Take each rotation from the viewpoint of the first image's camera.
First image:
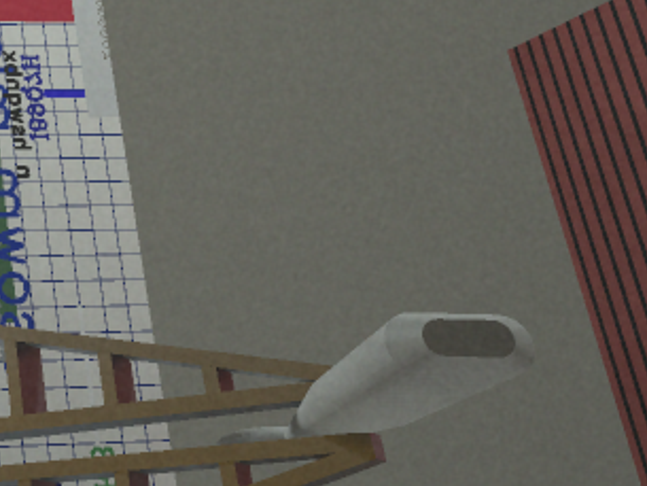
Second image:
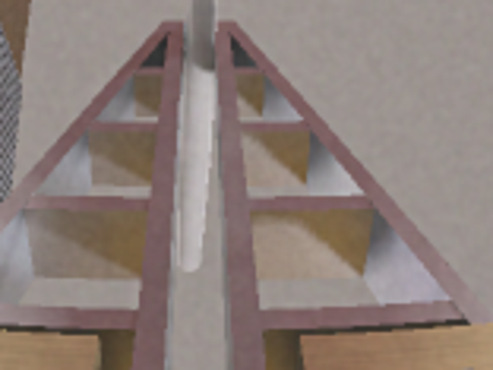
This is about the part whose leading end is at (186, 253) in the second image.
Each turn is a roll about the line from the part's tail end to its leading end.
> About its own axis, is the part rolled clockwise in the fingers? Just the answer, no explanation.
Yes
